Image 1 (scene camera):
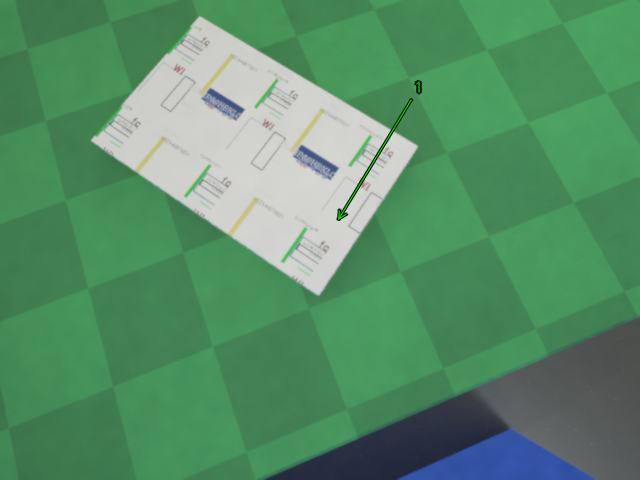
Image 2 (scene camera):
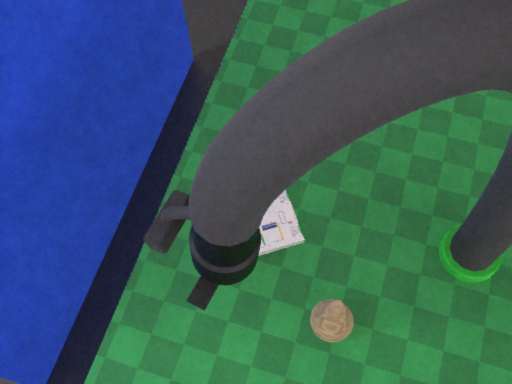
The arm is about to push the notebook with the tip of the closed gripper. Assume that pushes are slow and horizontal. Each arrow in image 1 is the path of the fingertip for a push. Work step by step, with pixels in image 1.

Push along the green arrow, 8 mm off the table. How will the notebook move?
Center of mass: [255, 148]
Path: [411, 99] to [338, 219]
Looking along the push, its line passes 59 mm left of the center of mass.
Pushing on the left turns it clockwise.
Answer: It slides, and turns clockwise by about 30° (seen from above).
